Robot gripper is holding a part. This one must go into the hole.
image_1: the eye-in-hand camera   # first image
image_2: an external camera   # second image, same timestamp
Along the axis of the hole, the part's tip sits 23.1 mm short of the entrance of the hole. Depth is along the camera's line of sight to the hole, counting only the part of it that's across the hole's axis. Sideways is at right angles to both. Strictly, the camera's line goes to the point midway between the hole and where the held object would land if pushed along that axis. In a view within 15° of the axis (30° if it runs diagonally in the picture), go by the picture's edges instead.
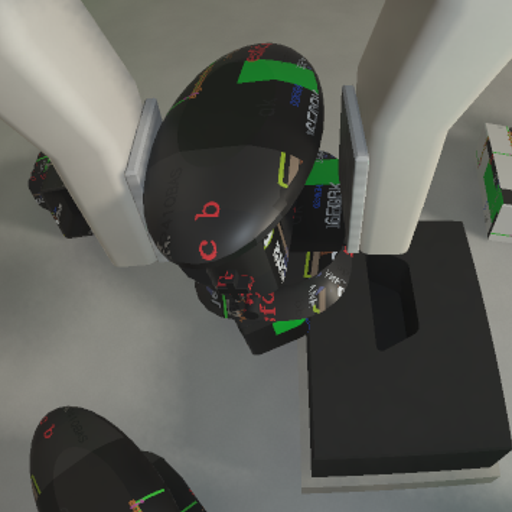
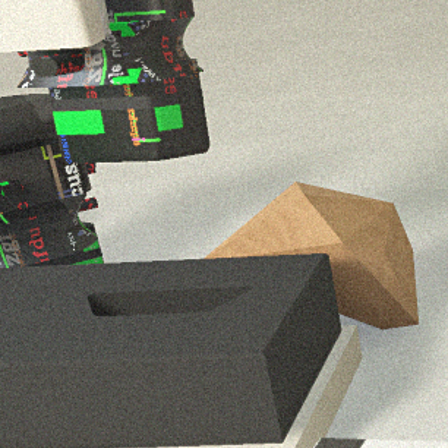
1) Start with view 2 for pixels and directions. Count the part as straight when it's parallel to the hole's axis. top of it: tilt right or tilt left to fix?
left

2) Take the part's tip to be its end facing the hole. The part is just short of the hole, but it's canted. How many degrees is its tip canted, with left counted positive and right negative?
+3°

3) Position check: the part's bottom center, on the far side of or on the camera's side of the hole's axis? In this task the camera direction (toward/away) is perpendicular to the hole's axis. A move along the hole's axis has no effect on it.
far side

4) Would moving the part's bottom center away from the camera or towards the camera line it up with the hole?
towards

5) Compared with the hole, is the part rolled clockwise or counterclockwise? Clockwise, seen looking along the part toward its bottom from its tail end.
clockwise

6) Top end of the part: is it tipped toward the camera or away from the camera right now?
away

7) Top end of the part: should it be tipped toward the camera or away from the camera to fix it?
toward

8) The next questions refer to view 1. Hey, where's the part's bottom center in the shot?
[289, 291]

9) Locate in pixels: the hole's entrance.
[392, 295]

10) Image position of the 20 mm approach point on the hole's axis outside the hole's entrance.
[402, 253]

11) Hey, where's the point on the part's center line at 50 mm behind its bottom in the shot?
[236, 130]

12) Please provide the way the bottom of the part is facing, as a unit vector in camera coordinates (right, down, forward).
[0.20, 0.41, 0.89]

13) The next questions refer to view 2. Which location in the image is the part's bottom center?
[126, 158]

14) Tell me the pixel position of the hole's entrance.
[161, 301]

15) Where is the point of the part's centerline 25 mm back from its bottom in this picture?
[106, 44]

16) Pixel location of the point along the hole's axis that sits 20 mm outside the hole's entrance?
[140, 213]

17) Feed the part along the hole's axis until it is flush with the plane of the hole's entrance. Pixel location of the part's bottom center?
[149, 253]

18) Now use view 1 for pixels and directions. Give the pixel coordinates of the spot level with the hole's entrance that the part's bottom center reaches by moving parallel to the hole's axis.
[292, 337]
